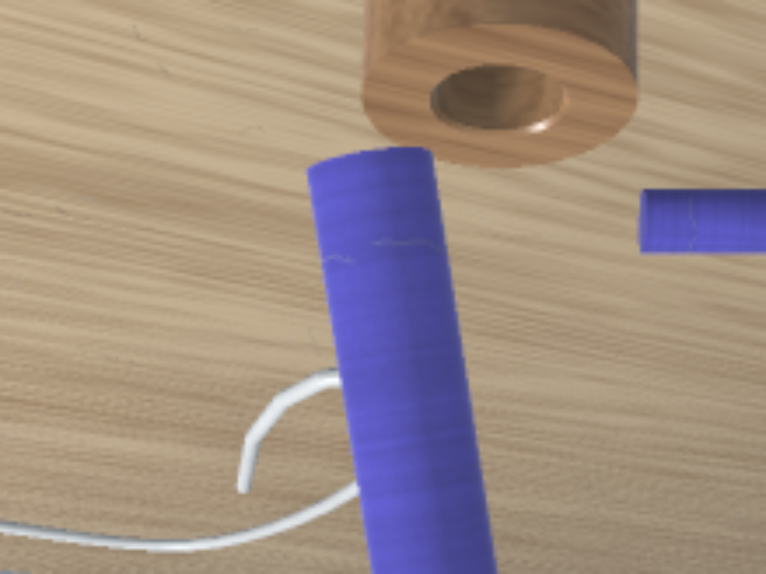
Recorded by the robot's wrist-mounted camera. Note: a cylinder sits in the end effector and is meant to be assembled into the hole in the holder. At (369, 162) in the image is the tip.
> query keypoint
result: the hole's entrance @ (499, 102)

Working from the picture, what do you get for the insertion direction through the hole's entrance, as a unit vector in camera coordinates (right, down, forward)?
[0.02, -0.97, 0.23]

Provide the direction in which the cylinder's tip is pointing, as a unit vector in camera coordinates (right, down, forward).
[-0.16, -0.99, -0.07]

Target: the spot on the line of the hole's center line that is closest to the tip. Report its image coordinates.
(498, 169)

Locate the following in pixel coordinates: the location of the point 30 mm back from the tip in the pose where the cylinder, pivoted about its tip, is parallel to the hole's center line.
(358, 483)

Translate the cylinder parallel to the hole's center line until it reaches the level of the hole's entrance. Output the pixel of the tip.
(371, 95)

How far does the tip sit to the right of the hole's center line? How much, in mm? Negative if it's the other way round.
-12

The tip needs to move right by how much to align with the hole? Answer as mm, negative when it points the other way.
12

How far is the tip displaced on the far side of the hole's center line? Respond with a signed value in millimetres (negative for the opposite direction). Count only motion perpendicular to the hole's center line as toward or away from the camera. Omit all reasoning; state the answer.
-1

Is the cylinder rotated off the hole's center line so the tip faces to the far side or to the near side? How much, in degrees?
Near side, 17°

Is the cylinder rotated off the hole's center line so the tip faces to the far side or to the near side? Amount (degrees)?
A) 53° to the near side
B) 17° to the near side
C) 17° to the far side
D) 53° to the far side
B
